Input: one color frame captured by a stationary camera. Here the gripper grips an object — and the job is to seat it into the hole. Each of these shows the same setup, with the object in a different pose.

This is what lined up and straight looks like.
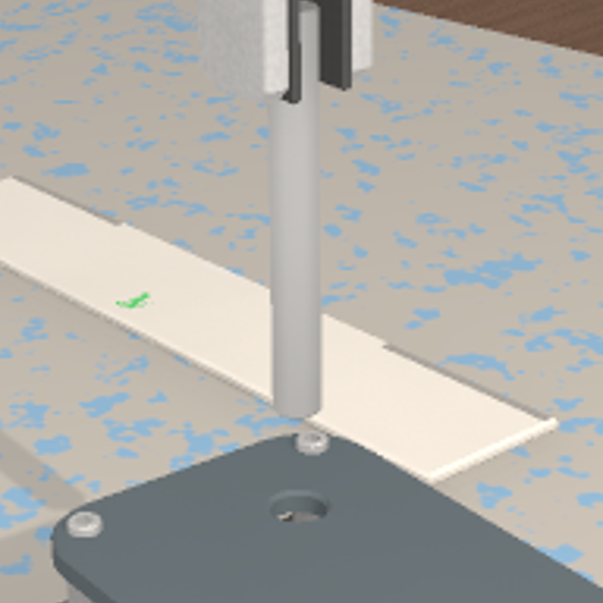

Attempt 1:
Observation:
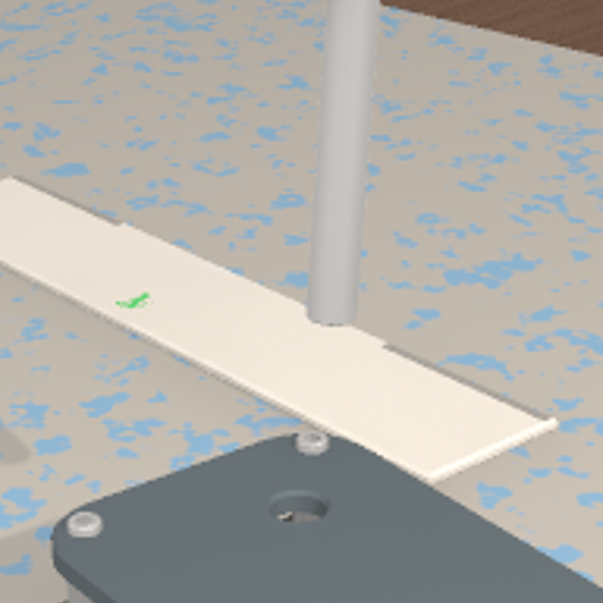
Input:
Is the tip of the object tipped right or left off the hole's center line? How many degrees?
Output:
4.1° left
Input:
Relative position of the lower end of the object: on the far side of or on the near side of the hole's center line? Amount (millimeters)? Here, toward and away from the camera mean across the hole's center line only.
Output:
5 mm to the near side
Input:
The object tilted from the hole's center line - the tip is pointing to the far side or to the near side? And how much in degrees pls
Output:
5.5° to the near side
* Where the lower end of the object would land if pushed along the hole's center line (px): [332, 526]

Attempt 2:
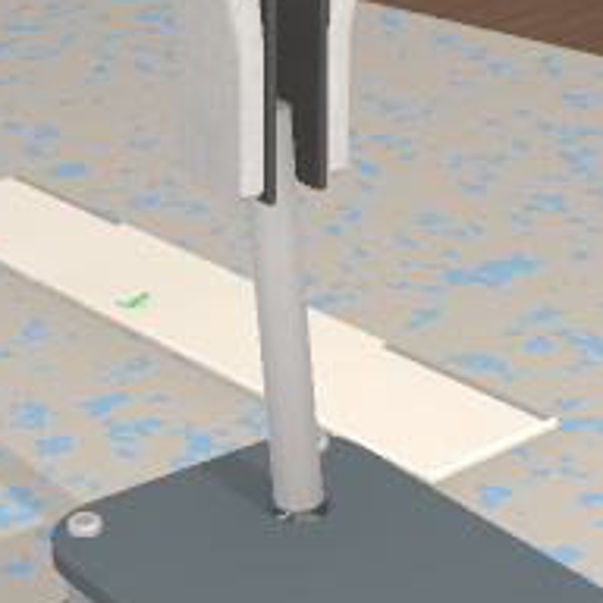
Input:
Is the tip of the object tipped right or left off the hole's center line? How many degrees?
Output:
3.9° right
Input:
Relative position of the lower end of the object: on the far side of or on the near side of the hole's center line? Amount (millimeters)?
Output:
2 mm to the near side
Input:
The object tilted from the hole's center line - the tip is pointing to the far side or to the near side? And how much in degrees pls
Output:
2.8° to the near side
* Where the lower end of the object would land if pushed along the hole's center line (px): [299, 514]

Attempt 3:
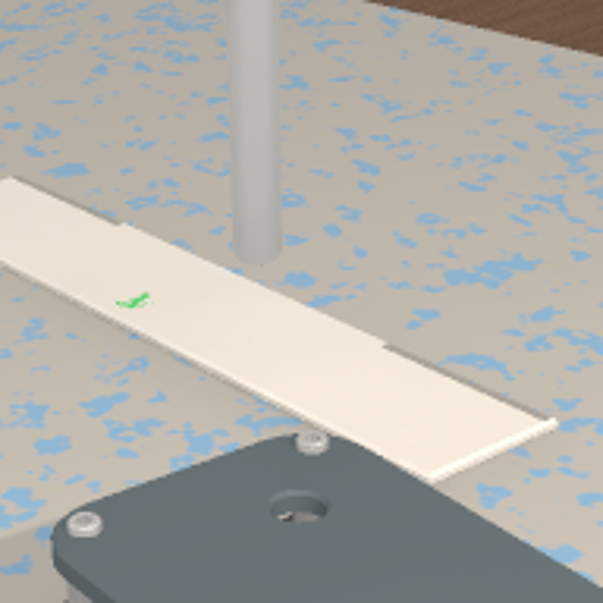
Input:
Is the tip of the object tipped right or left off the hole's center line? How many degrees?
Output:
0.0°
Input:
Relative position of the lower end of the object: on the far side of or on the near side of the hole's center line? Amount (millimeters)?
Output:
7 mm to the far side
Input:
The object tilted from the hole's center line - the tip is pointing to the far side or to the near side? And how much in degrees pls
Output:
19.0° to the far side
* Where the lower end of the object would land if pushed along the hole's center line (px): [261, 478]

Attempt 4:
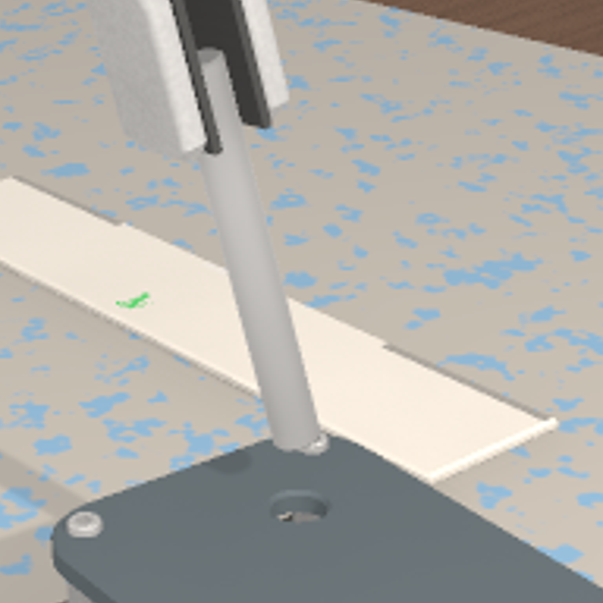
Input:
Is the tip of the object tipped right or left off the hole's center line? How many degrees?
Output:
12.3° right
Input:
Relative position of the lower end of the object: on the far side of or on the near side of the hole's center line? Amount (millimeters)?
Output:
0 mm
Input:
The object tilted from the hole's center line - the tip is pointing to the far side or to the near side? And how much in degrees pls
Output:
2.4° to the far side
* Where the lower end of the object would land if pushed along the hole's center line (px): [298, 505]

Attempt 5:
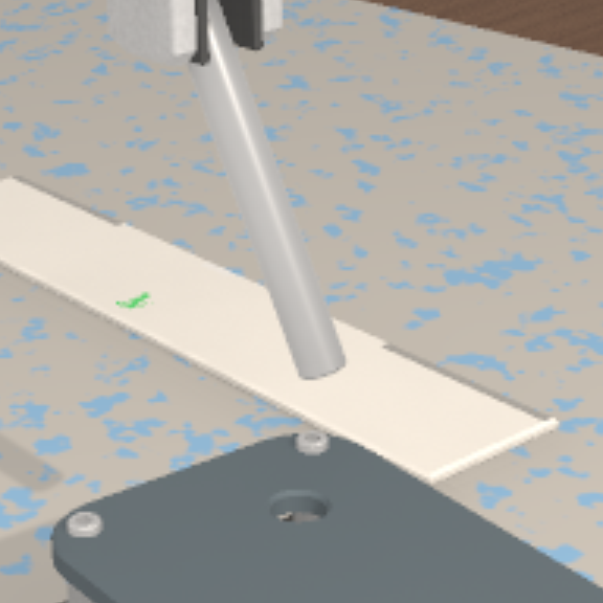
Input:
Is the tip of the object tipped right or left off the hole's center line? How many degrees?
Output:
18.7° right
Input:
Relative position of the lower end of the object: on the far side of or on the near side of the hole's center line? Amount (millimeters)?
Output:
3 mm to the near side
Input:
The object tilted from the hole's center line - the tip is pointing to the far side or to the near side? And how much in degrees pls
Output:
11.4° to the near side
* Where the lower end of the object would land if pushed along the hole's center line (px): [324, 518]

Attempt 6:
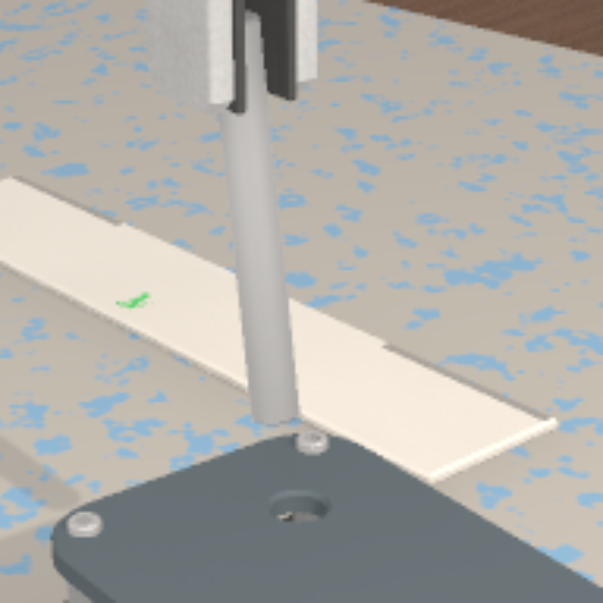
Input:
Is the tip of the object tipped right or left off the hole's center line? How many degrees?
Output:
4.7° right
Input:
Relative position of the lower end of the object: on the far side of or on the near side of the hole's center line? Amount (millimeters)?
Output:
3 mm to the far side
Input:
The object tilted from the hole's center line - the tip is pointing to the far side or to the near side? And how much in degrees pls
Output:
2.7° to the near side
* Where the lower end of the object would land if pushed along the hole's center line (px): [277, 493]
